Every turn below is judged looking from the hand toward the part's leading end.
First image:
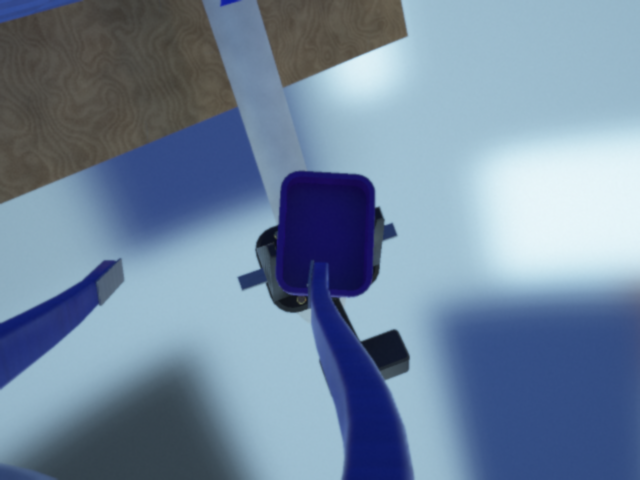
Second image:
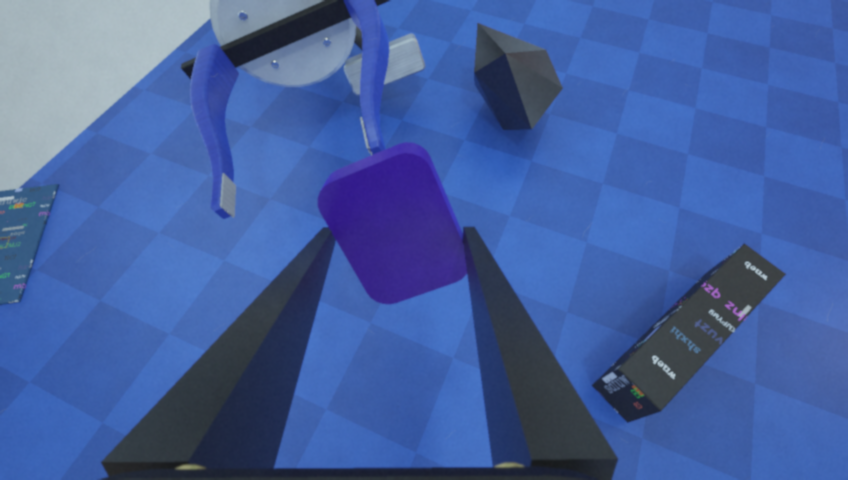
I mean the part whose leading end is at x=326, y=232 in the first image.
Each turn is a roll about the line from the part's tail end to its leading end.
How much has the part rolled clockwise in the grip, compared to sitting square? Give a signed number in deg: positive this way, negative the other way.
-22
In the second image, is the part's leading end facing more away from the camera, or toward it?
away
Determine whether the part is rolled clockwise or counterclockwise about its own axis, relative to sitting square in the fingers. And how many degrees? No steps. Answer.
22° counterclockwise
